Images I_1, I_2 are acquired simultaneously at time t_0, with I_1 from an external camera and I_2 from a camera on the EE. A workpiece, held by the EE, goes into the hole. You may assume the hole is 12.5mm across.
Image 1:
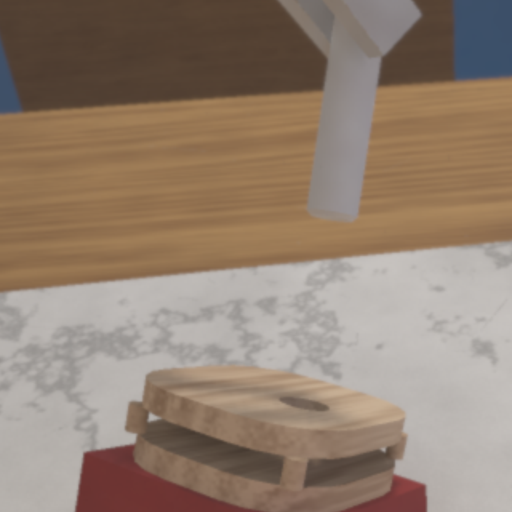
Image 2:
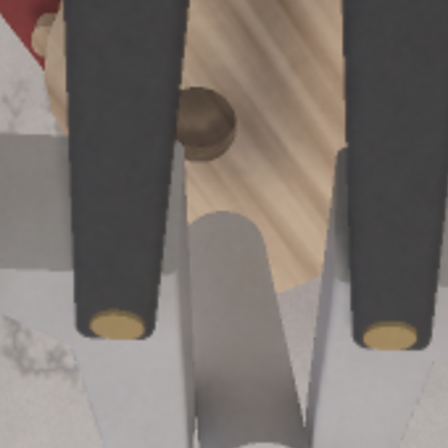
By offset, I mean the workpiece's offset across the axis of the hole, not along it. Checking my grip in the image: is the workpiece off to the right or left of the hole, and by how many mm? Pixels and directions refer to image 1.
Left, 2.1 mm

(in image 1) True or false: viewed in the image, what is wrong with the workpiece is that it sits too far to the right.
False

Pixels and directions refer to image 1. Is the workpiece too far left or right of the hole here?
left

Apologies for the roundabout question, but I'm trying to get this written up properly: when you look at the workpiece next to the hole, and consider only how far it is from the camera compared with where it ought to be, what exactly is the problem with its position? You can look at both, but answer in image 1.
It's too far from the camera

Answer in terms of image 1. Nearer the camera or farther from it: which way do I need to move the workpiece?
Nearer the camera.

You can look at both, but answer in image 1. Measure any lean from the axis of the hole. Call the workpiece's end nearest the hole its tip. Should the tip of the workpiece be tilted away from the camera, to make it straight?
Yes

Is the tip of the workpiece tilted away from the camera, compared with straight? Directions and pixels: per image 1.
No

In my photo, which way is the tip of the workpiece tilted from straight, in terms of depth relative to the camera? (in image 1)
Toward the camera

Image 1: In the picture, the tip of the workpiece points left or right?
right
